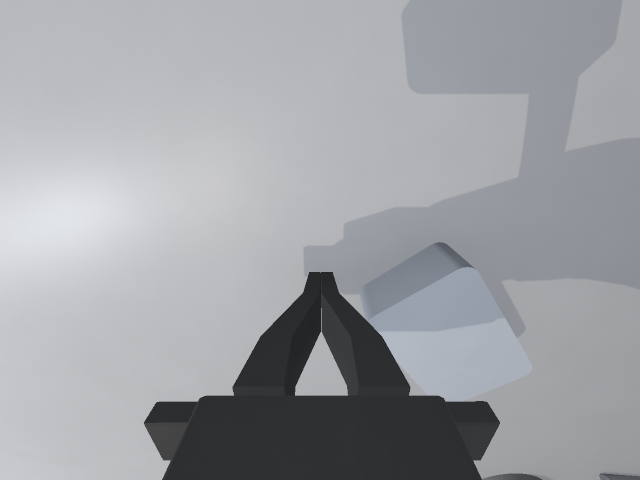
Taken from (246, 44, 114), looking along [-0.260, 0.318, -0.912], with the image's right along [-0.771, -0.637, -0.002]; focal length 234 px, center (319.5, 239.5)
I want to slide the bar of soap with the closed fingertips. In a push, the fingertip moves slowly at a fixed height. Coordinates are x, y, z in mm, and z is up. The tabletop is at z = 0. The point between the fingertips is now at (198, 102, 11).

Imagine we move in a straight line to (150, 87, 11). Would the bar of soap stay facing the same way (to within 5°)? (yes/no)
yes
